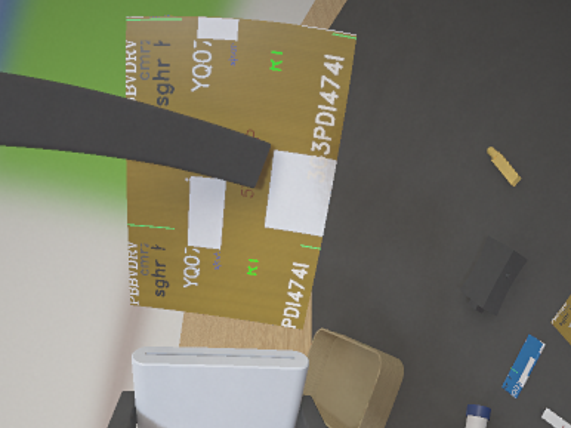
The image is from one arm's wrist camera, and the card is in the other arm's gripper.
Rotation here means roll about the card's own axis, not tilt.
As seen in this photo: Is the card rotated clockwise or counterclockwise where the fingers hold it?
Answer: Clockwise

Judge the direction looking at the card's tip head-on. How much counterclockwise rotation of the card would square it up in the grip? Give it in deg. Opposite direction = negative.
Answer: -31.7

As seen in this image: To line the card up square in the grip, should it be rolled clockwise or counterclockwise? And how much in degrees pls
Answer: Counterclockwise, 31.7 degrees

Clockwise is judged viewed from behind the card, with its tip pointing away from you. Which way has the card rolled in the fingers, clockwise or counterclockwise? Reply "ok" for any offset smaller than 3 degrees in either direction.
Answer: Clockwise
